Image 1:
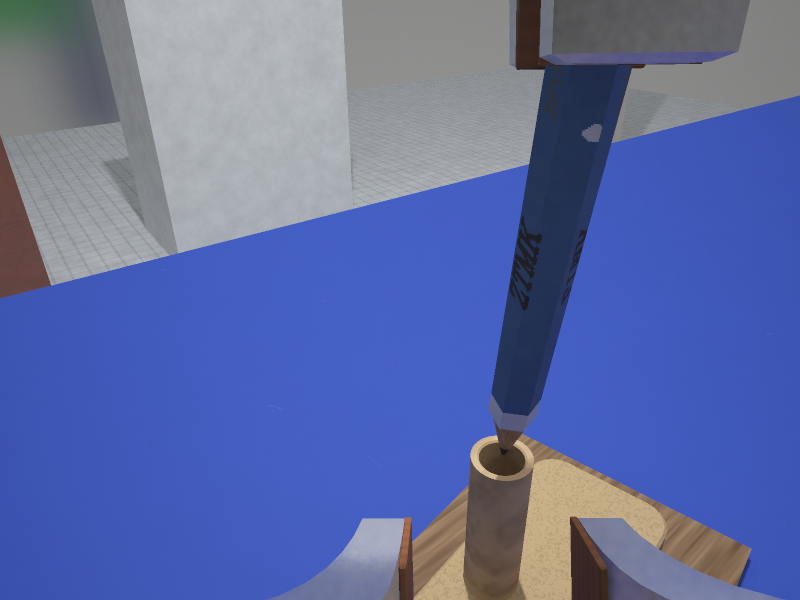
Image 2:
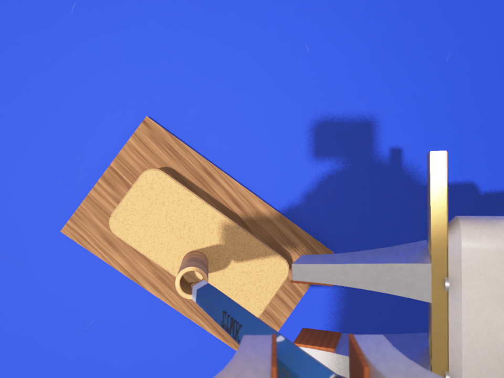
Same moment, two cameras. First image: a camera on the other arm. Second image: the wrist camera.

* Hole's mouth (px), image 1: (502, 457)
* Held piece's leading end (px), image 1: (503, 453)
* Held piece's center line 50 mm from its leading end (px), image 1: (533, 314)
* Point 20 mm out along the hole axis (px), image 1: (508, 391)
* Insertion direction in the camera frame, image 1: [0.01, 0.87, 0.49]
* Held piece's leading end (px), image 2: (191, 283)
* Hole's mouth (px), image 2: (191, 283)
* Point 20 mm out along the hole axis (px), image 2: (189, 295)
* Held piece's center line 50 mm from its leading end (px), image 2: (228, 313)
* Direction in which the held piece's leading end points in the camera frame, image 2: [-0.39, 0.00, 0.92]
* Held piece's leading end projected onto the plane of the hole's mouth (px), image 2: (191, 282)
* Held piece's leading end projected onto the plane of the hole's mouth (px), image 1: (503, 457)

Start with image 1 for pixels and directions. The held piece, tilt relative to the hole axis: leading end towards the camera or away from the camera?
Away

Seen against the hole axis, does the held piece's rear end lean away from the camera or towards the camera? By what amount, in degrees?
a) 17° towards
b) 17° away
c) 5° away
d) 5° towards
a

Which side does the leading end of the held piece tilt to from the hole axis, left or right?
Left

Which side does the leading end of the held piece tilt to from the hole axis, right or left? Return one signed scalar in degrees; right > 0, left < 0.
-3

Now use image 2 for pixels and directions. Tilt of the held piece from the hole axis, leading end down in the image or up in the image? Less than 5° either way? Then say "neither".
neither
